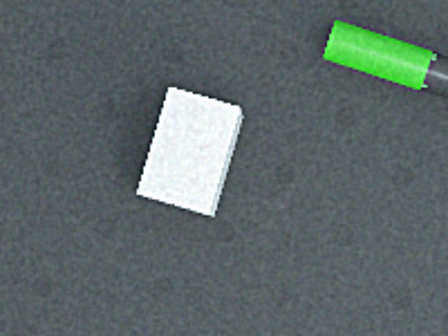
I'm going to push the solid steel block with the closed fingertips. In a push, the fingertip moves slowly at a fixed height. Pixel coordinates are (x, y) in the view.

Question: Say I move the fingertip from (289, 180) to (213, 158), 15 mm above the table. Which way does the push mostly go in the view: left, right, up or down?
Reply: left

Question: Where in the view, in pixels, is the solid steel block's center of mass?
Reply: (192, 153)

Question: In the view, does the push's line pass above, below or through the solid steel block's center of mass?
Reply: Through it

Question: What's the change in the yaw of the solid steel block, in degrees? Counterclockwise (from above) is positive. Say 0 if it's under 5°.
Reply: 0
